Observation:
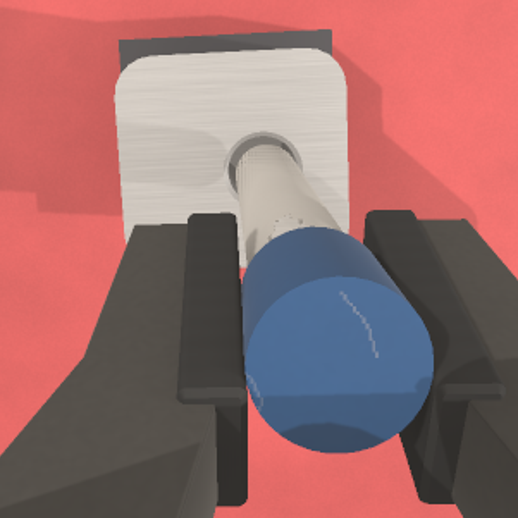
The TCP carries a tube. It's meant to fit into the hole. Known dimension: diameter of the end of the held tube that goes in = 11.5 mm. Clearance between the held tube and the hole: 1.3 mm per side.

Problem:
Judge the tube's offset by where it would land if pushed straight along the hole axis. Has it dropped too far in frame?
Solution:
No
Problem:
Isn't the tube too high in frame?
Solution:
Yes
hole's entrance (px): (263, 171)
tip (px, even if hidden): (266, 173)
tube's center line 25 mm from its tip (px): (277, 202)
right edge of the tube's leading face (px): (293, 173)
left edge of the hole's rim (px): (228, 171)
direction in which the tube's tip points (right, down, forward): [0.01, -0.15, 0.99]
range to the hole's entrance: 14.0 cm
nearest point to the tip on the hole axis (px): (266, 179)
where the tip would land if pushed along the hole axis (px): (262, 166)
